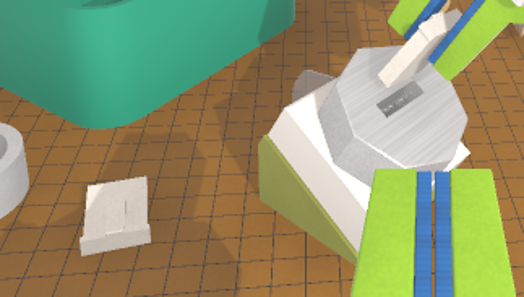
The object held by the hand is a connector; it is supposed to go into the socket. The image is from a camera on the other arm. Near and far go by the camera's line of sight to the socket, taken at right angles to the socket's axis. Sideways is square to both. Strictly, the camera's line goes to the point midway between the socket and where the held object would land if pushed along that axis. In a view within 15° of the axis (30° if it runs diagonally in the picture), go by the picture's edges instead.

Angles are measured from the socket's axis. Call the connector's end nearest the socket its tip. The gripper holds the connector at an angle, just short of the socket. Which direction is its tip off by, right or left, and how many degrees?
Left, 4 degrees
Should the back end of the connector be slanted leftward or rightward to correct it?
It should be slanted leftward.
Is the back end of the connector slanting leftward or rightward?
It slants rightward.
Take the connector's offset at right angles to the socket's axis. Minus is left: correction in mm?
5 mm
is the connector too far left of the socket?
yes
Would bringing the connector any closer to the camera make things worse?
No
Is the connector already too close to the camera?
No
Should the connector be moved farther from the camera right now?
No
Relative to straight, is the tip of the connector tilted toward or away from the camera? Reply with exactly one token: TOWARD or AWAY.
TOWARD
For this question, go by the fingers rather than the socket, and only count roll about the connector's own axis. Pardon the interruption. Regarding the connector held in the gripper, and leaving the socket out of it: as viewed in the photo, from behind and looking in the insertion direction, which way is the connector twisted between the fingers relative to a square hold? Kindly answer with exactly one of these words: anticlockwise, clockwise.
clockwise
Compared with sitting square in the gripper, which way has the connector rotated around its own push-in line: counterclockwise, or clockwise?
It has rotated clockwise, by 7 degrees.
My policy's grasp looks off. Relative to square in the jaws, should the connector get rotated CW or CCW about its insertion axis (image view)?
CCW
